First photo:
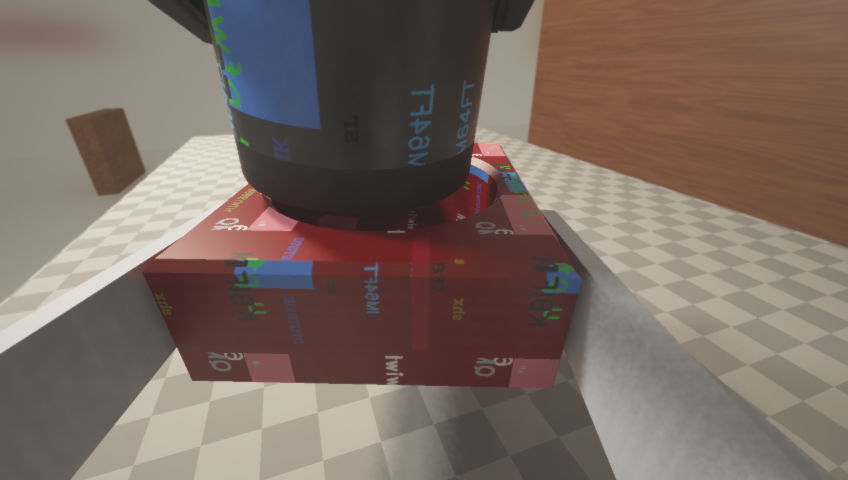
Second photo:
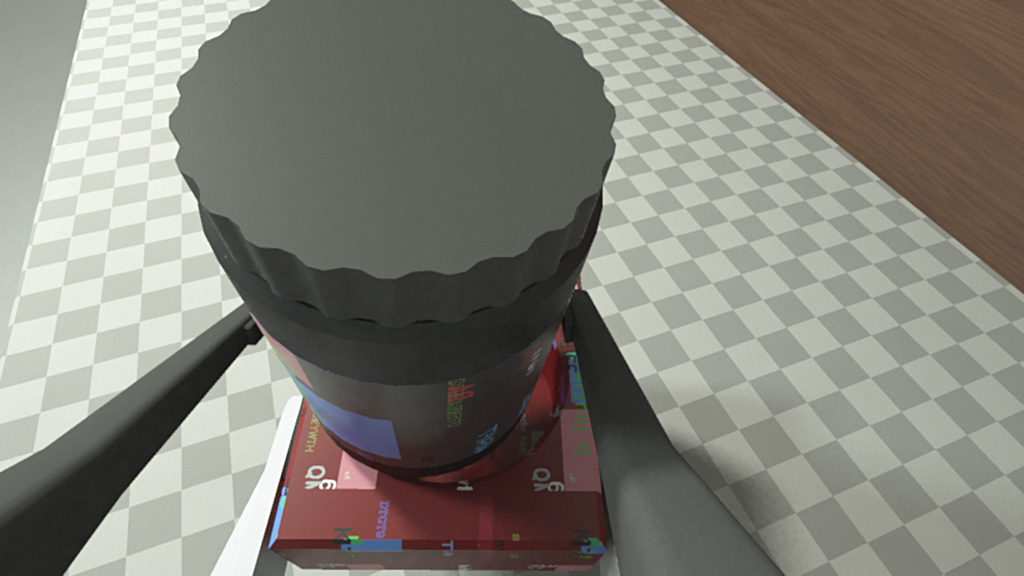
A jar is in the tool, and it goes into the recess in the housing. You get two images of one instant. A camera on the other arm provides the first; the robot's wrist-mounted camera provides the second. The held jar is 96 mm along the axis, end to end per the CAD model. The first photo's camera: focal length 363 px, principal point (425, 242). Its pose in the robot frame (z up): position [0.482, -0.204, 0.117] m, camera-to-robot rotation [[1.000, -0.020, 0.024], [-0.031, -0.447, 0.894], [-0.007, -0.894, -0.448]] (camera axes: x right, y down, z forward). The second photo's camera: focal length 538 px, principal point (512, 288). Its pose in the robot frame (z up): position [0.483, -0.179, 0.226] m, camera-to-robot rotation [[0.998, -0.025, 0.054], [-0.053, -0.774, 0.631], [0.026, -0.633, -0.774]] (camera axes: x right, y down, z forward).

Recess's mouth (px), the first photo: (386, 176)
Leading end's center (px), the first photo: (361, 165)
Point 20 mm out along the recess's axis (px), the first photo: (383, 108)
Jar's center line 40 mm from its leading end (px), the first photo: (357, 6)
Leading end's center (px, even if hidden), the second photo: (424, 365)
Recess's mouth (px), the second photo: (450, 365)
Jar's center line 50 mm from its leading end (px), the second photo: (418, 273)
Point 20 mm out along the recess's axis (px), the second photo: (446, 330)
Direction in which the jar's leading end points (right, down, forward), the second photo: [-0.11, 0.52, 0.85]
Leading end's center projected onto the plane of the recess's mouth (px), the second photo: (426, 372)
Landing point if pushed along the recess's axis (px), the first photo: (362, 178)
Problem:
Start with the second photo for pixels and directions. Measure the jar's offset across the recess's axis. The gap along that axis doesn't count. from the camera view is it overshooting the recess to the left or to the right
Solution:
to the left
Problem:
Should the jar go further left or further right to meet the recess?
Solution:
right
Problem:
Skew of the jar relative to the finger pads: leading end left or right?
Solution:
Left
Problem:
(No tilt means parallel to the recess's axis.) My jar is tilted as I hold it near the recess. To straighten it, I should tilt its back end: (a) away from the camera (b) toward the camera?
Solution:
a
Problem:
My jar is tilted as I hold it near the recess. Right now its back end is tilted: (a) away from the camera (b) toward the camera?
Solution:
b
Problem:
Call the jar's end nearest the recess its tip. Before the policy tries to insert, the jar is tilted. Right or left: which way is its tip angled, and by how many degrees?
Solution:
Left, 3 degrees
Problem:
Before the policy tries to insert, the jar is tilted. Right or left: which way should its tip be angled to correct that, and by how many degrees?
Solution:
Right, 3 degrees
